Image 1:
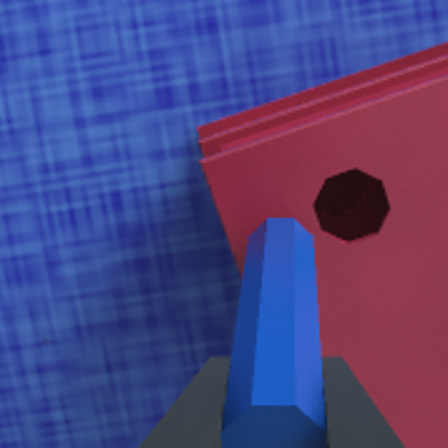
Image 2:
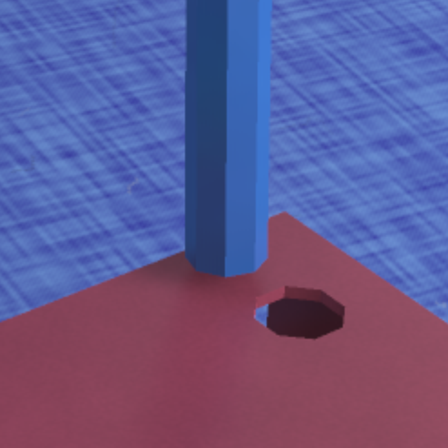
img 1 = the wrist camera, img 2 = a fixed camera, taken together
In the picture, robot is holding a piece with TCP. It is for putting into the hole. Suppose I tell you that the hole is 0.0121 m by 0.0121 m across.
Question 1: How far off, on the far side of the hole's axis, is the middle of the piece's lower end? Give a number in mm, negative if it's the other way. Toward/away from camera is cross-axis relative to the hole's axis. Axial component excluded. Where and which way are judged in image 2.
8.3
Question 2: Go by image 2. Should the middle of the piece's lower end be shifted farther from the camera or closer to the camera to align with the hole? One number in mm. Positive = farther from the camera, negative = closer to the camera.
-8.3
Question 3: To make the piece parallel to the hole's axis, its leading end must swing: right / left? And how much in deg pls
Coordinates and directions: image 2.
left, 3°
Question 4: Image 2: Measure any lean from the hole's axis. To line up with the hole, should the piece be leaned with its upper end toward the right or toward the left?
Its upper end should be leaned toward the right.
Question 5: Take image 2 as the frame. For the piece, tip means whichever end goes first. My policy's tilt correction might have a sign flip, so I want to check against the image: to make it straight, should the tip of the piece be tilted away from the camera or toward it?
The tip should be tilted away from the camera.
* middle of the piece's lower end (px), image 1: [280, 249]
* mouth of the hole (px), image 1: [352, 206]
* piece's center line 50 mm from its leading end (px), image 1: [276, 360]
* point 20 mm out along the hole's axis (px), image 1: [371, 235]
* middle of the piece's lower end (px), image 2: [226, 257]
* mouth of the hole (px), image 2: [299, 312]
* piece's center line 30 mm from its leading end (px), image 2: [228, 58]
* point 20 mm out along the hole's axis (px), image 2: [311, 186]
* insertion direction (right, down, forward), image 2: [-0.08, 0.86, 0.51]
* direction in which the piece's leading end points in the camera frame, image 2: [-0.02, 0.90, 0.44]
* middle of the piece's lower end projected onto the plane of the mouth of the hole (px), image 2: [225, 272]
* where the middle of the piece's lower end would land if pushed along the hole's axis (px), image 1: [279, 245]
